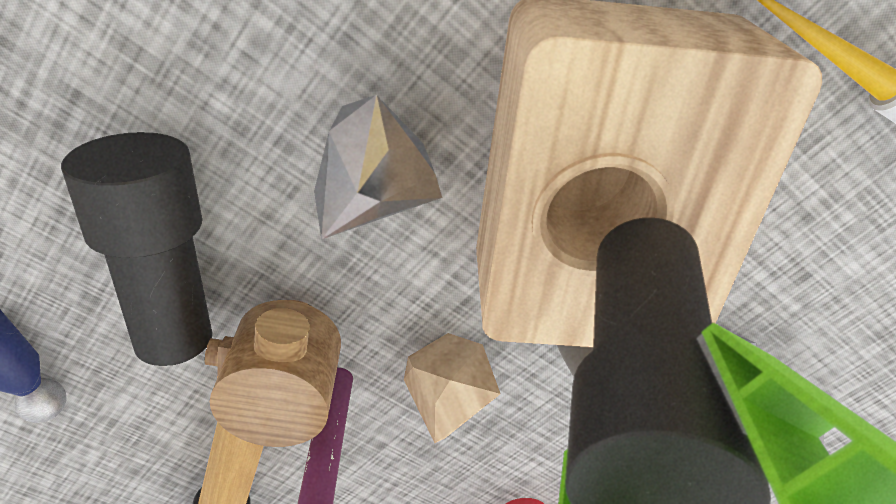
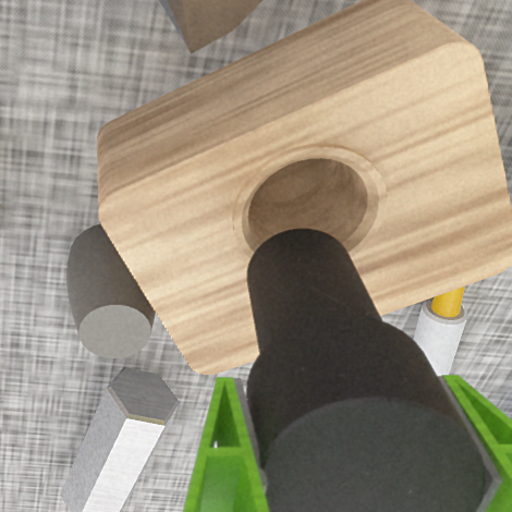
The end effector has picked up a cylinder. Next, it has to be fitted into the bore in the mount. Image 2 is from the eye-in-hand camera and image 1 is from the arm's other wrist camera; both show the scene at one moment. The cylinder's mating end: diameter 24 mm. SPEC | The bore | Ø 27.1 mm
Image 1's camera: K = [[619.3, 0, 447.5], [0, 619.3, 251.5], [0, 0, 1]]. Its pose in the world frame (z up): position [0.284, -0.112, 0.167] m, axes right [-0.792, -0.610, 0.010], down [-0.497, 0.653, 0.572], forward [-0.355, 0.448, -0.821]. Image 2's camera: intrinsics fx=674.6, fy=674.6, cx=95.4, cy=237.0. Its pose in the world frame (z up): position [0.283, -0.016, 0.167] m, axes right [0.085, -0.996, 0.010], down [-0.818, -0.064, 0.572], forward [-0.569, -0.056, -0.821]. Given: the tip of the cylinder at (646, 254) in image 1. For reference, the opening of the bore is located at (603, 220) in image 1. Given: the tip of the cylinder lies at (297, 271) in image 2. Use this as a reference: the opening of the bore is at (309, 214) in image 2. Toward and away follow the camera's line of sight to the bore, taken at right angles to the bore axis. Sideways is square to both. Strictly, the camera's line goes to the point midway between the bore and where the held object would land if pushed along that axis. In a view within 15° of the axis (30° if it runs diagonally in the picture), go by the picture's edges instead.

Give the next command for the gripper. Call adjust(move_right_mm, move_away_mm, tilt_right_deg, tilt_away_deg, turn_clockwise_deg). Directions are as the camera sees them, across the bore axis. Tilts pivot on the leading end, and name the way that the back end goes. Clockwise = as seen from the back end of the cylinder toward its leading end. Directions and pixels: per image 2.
adjust(7.6, -12.0, 2, 13, 0)
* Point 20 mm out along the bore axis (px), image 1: (622, 269)
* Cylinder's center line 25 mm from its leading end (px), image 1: (651, 320)
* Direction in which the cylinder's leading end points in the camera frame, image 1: [0.21, -0.57, 0.80]
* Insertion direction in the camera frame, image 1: [-0.01, -0.57, 0.82]
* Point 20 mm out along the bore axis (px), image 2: (336, 268)
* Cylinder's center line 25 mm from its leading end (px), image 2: (316, 327)
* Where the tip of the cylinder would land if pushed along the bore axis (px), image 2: (295, 265)
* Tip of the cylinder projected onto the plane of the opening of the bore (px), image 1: (643, 248)
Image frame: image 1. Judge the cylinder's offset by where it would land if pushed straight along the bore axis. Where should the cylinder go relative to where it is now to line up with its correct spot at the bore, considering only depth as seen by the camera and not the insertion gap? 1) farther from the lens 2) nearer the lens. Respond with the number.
2
